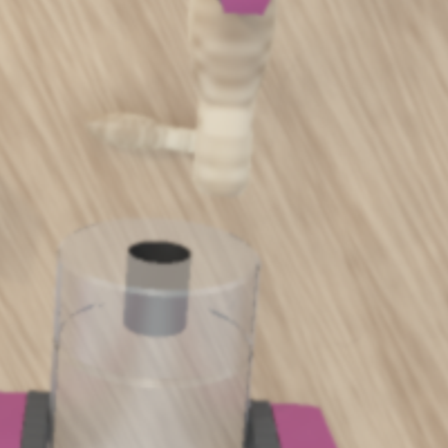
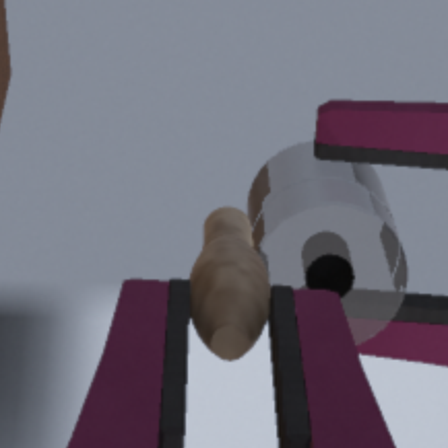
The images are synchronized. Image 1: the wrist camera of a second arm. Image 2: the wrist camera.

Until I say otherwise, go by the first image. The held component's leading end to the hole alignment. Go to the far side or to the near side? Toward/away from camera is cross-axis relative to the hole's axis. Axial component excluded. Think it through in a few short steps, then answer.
The first image: tip at [220, 189], hole at [159, 251]
The second image: tip at [227, 226], hole at [329, 277]
Let g be the gap along the axis, d the offset away from the first image's camera, and s the offset to the right in the first image
s ≈ 5.5 mm
In the first image it looks 6.6 mm out along the axis: 0.93 g + 0.36 d - 0.01 s = 6.6
In the second image it looks -10.8 mm across the axis (right is positive): -0.94 d + 0.33 s = -10.8
Solving: g = 2.0 mm, d = 13.4 mm
Final answer: near side
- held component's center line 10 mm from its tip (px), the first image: [227, 94]
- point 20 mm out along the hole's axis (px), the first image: [173, 44]
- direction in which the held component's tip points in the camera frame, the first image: [-0.06, 0.98, 0.20]
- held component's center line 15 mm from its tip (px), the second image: [228, 279]
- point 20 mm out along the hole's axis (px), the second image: [344, 354]
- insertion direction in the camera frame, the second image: [-0.05, -0.14, 0.99]
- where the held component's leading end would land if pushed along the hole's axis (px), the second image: [227, 220]
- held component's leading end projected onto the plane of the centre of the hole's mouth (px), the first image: [219, 208]
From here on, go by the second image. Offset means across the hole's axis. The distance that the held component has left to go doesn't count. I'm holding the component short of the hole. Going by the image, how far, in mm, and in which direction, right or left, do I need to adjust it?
11.5 mm, right
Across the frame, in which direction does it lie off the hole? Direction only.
left
